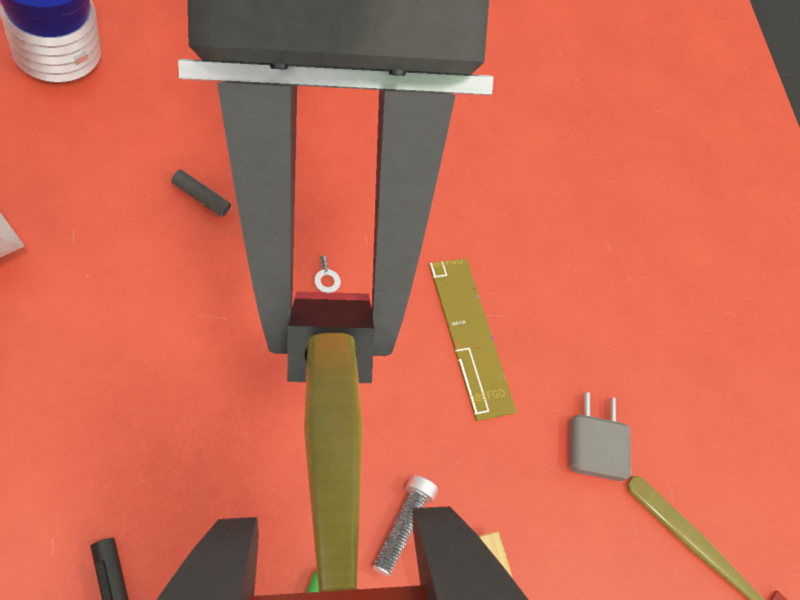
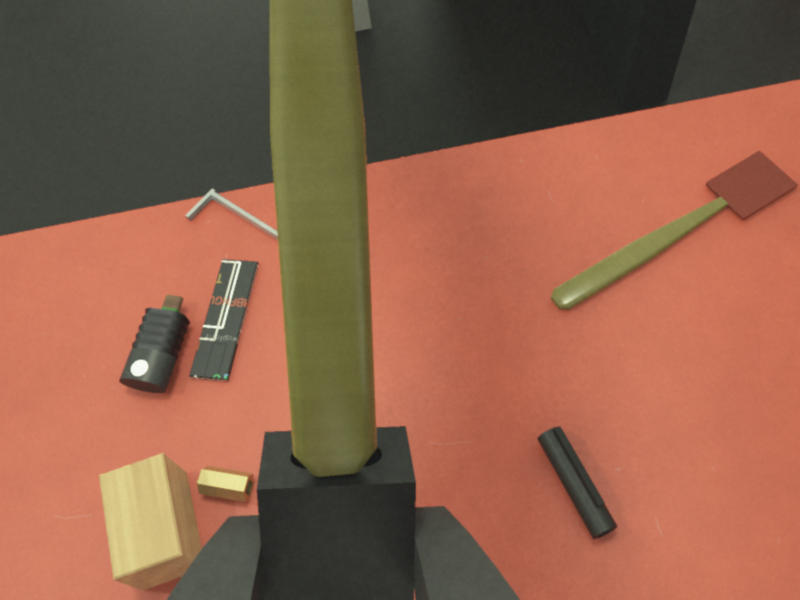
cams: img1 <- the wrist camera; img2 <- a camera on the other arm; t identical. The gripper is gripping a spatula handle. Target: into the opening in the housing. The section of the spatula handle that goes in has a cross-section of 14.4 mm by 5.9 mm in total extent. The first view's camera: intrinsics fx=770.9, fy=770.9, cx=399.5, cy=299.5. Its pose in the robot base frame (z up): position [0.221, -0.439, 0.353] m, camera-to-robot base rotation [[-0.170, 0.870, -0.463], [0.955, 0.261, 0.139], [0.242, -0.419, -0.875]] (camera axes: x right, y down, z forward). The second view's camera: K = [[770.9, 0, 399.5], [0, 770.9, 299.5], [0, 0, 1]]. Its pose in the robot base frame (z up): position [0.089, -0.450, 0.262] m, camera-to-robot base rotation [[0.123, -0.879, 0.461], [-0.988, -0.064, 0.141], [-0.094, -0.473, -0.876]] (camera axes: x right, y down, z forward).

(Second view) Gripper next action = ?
Tilt the spatula handle's rear end 5.4° to the near side, pivoting on its leading end. Twist it 3.2° clockwise, as seen from its rear end. Shift the spatula handle 6 mm to the far side. Then slide it straight in.

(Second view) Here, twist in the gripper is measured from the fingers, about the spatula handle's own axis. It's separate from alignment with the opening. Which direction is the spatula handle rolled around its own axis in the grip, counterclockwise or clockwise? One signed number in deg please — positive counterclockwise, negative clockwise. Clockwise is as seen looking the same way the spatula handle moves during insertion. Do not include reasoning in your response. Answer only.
0.0
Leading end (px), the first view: (331, 338)
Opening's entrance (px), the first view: (330, 355)
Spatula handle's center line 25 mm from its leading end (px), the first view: (332, 372)
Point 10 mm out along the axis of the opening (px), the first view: (330, 365)
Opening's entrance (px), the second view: (336, 455)
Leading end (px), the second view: (336, 470)
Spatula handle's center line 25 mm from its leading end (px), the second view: (328, 333)
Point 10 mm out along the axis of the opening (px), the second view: (335, 406)
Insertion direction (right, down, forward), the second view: [-0.01, 0.93, 0.37]
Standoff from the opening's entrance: 1 mm
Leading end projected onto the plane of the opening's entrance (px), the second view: (336, 474)
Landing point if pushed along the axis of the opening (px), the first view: (331, 337)

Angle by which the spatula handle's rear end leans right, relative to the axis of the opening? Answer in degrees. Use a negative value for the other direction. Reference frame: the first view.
1.4
